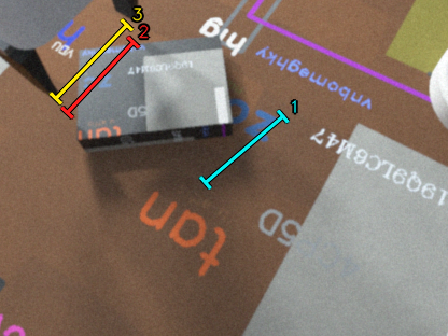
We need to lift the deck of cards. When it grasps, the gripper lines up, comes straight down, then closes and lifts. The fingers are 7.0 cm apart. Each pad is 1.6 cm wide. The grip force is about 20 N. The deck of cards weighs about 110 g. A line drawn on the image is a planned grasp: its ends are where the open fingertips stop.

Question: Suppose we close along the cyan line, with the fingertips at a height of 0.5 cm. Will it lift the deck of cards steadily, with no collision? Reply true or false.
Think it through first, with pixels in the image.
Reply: Open fingertips: (205, 182) and (283, 116)
Way in: clear.
Between the pads: nothing. They close 0.6 cm to the side of it.
Answer: false
